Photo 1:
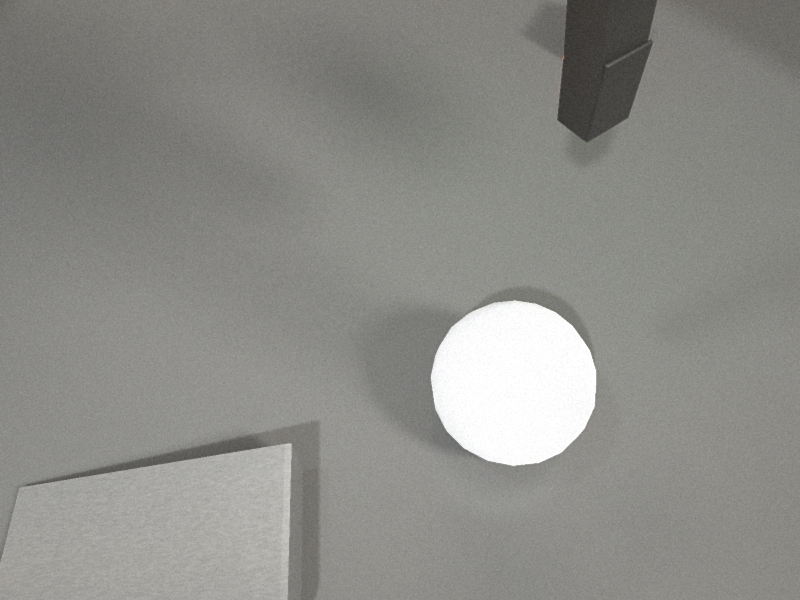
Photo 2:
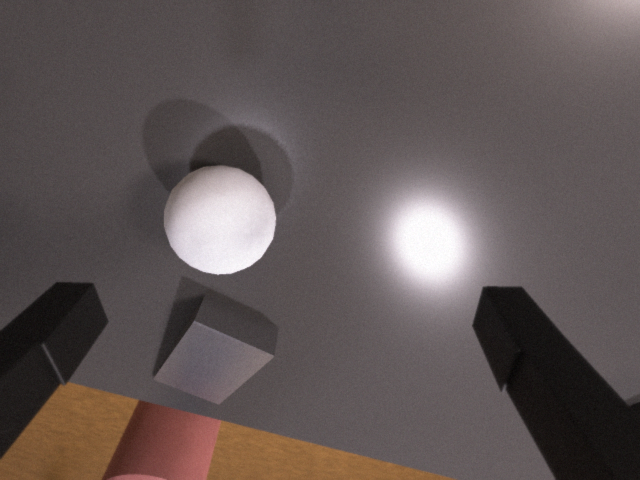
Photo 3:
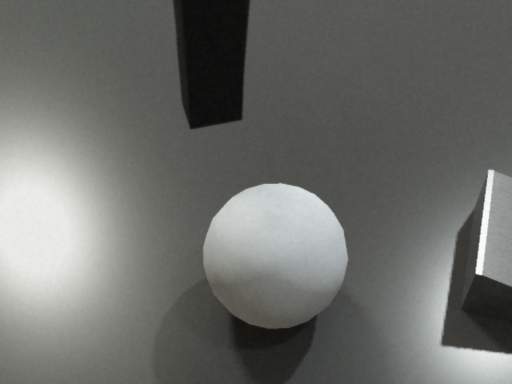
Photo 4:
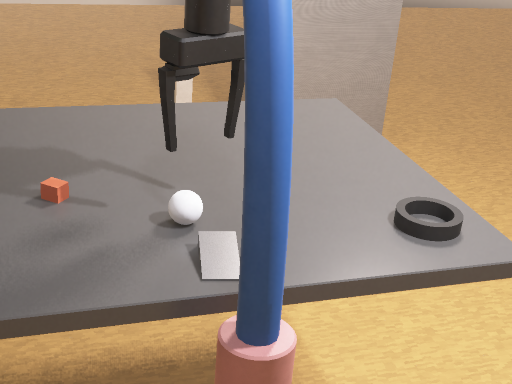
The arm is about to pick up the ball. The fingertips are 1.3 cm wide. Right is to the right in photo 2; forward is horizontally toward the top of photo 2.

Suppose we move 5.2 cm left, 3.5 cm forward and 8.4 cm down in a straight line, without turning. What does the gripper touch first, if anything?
Nothing
